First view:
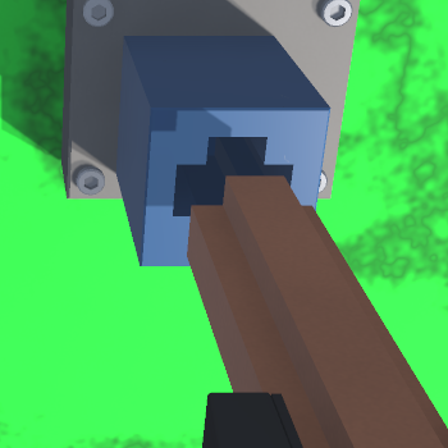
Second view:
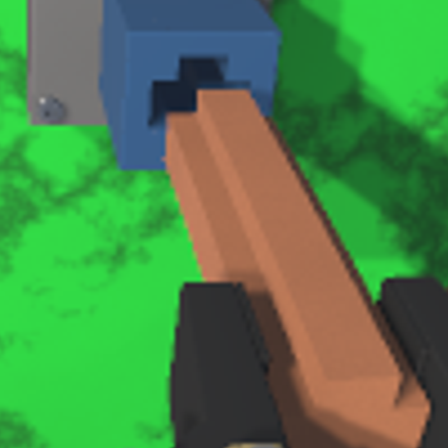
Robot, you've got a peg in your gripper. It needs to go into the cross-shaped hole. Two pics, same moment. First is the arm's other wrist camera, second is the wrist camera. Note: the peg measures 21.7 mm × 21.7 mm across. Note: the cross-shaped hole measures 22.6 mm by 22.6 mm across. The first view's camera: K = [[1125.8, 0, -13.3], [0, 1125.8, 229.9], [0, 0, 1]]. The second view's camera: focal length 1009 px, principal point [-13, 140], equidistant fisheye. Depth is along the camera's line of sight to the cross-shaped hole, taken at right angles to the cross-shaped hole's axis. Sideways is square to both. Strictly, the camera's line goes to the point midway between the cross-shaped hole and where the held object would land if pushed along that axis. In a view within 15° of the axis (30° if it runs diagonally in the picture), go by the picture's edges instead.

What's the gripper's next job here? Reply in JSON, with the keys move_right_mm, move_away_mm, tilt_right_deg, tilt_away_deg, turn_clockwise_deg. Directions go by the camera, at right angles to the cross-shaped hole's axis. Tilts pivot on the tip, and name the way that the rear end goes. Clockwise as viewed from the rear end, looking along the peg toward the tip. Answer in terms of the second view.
{"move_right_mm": -0.4, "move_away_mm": 0.0, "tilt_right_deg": 0, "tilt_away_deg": 0, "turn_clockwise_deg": 0}
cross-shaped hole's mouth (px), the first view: [232, 190]
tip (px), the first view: [248, 231]
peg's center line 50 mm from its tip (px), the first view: [321, 387]
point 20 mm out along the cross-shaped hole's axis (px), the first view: [254, 236]
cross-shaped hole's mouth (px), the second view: [200, 104]
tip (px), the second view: [217, 138]
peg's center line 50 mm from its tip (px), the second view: [277, 273]
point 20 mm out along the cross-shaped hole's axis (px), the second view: [218, 144]
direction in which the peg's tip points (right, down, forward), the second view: [0.00, -0.44, 0.90]
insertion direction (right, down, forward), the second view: [0.00, -0.44, 0.90]
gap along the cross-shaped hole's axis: 17.4 mm
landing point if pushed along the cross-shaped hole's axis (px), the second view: [201, 103]
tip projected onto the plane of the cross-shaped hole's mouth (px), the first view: [230, 191]
